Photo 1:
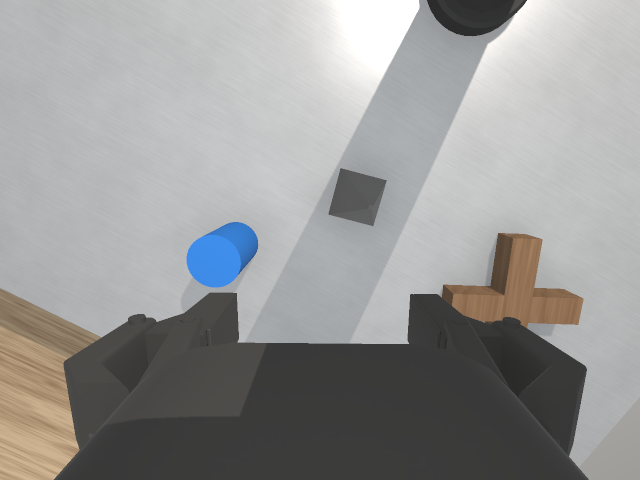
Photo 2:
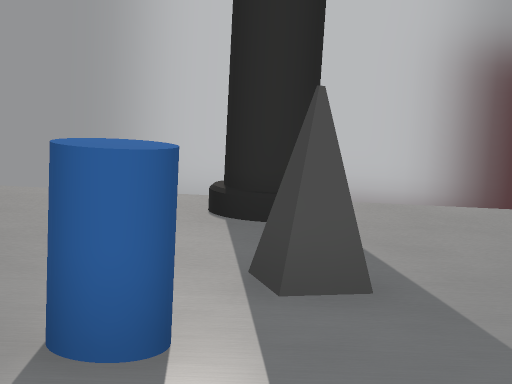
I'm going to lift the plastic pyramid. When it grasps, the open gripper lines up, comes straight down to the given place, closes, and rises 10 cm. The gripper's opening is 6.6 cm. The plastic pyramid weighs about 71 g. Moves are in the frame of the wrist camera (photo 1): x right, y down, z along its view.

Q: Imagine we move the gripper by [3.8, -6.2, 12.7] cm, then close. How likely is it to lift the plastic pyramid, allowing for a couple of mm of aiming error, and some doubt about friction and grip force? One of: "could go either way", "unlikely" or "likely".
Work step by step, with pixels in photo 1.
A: Open fingertips: [328, 198] and [413, 199]
Their height above the table: 7.5 cm
Way in: clear.
The fingers overlap it by 2.2 cm from their tips.
Width at the pads: 1.5 cm
Once gripped, the pads press on it about 15° from head-on.
Weight: about 71 g
Center of mass: [359, 199], 0.1 cm horizontally from the middle of where it's gripped
The pads can hold that.
Answer: likely

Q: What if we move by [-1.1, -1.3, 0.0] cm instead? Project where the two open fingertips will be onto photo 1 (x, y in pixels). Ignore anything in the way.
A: [209, 282] and [380, 283]

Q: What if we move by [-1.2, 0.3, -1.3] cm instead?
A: [194, 333] and [384, 335]

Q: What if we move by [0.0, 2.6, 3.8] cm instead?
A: [257, 349] and [387, 350]

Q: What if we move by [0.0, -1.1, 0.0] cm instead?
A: [238, 287] and [408, 288]

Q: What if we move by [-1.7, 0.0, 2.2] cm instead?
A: [212, 304] and [357, 305]

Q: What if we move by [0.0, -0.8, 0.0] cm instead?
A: [238, 296] and [408, 297]

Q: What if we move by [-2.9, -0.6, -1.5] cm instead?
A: [140, 310] and [333, 311]
